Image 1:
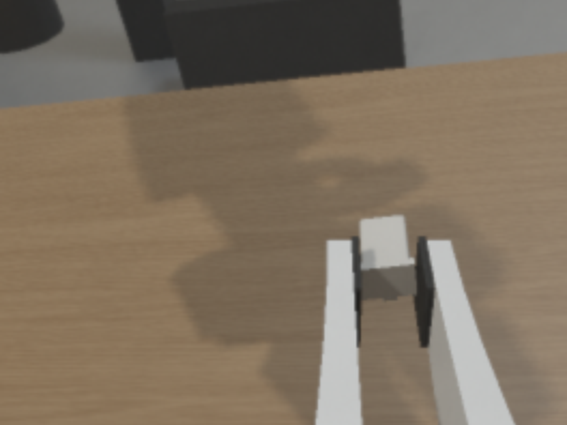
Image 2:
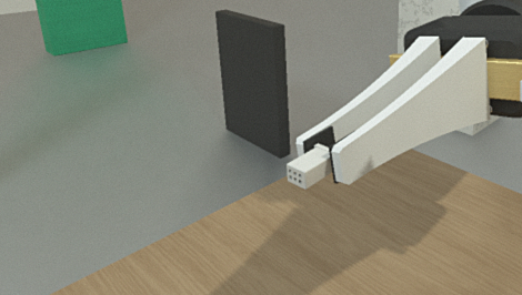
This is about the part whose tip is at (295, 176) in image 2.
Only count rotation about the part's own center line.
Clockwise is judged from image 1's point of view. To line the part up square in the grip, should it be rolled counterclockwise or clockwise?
Clockwise
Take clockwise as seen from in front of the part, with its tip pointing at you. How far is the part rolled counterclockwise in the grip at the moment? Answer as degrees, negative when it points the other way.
-9
